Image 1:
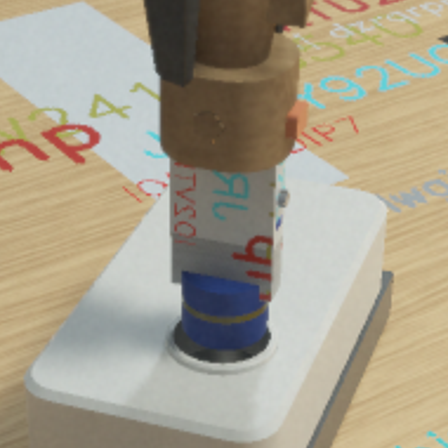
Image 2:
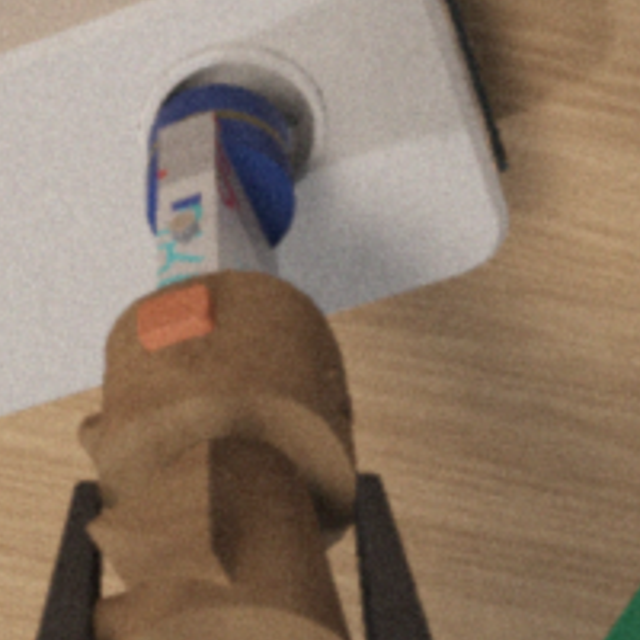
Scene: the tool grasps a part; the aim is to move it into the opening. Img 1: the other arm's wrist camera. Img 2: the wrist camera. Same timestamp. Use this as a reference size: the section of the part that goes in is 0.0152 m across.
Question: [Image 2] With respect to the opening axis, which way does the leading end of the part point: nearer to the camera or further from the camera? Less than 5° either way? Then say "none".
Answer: none
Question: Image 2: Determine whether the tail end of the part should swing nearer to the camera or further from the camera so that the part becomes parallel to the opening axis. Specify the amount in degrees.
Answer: 0°
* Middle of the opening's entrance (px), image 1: (221, 334)
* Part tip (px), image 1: (225, 326)
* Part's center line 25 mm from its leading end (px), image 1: (227, 203)
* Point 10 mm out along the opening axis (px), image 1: (222, 287)
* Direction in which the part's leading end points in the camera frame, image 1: [-0.02, 0.80, 0.59]
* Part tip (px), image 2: (218, 142)
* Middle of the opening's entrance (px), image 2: (233, 133)
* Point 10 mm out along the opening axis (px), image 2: (236, 187)
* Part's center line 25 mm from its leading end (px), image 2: (222, 288)
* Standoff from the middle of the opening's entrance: 1 mm
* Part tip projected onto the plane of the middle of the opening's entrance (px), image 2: (218, 139)
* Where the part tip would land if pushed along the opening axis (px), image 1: (225, 329)
